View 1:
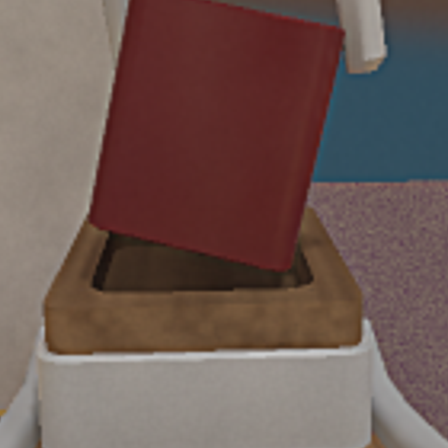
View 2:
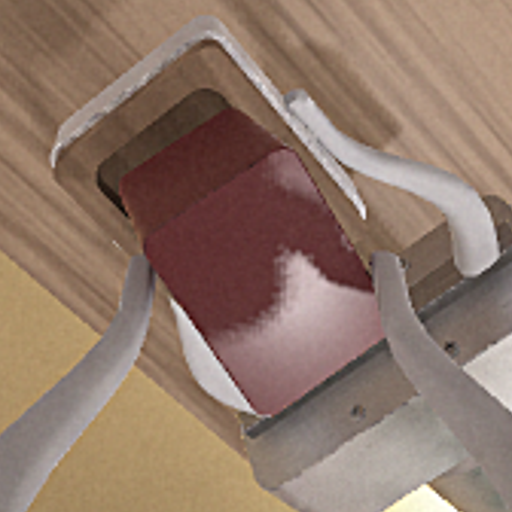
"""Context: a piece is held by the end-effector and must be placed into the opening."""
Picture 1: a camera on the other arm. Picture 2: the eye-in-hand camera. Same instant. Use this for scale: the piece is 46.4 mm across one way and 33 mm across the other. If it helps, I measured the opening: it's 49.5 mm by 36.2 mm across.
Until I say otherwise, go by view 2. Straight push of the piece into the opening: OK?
No. Tilt the piece's back end 11° left and 7° farther from the camera, pivoting on its leading end. Roll it 9° counterclockwise, as seen from its back end. Shift the piece 2.2 mm left and 2.3 mm closer to the camera. Then guide it straight in.
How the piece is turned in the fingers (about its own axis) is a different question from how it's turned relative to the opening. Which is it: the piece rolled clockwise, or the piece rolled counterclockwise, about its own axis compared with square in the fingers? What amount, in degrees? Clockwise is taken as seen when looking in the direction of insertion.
counterclockwise, 30°
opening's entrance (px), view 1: (201, 247)
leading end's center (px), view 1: (204, 219)
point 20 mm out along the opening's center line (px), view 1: (198, 139)
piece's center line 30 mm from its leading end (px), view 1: (239, 53)
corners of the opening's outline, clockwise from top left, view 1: (114, 217), (285, 212), (318, 288), (86, 294)
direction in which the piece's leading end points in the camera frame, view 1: [-0.20, 0.96, 0.17]
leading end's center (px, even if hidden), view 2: (227, 222)
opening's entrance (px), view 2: (214, 202)
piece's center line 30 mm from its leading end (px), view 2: (264, 271)
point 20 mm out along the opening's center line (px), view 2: (219, 244)
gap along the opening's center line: 6.1 mm
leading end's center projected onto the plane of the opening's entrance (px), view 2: (225, 210)
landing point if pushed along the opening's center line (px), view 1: (205, 251)
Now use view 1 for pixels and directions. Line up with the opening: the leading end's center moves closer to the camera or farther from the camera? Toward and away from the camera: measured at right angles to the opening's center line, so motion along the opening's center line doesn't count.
farther
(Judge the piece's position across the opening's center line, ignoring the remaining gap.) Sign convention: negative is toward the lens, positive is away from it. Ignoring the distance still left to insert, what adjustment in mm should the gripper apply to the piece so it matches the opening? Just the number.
3.1
